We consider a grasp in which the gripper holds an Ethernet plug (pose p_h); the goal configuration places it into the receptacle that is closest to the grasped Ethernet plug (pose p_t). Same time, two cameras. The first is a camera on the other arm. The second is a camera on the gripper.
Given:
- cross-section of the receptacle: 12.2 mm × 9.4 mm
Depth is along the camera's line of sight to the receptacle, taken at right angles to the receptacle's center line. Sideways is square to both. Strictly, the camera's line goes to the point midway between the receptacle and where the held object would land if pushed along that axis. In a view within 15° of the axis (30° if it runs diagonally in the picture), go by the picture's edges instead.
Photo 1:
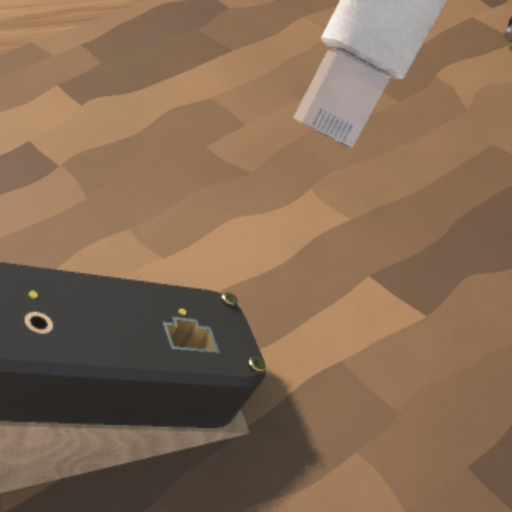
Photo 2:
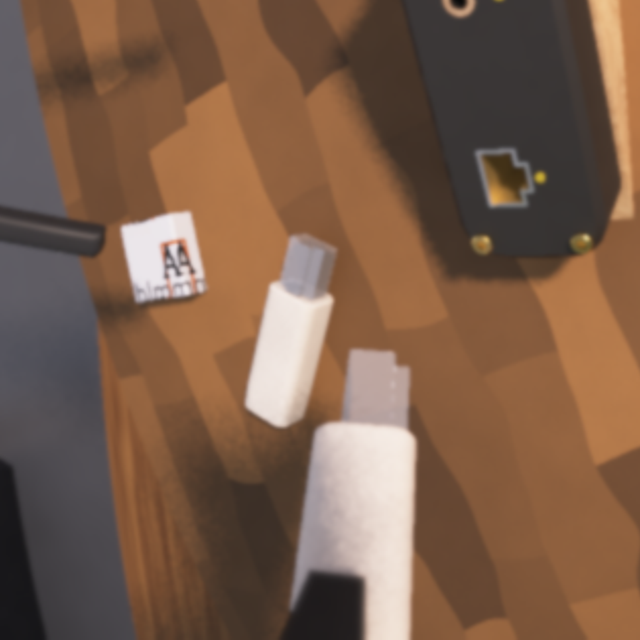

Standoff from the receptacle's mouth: 61.3 mm
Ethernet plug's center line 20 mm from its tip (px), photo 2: [362, 484]
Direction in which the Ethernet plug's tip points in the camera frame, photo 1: [-0.43, 0.84, 0.33]
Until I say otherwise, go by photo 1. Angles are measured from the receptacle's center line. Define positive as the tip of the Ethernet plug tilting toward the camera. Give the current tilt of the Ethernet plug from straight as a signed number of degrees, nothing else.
21
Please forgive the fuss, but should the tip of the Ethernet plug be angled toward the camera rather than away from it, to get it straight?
No
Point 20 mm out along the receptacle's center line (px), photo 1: [227, 280]
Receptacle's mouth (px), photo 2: [501, 178]
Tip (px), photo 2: [372, 374]
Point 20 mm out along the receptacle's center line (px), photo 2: [468, 229]
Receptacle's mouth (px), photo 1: [191, 337]
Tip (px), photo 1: [321, 133]
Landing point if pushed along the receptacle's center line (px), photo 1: [191, 337]
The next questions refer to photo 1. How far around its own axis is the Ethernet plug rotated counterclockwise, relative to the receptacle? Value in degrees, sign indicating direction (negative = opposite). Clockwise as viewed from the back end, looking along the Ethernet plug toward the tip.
-19
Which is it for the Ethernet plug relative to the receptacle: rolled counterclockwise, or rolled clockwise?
Clockwise
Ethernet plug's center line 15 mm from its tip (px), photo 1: [360, 60]
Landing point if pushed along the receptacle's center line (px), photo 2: [501, 179]
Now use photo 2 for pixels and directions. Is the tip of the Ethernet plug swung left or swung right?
It's swung left.
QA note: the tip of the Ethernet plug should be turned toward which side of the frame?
Right
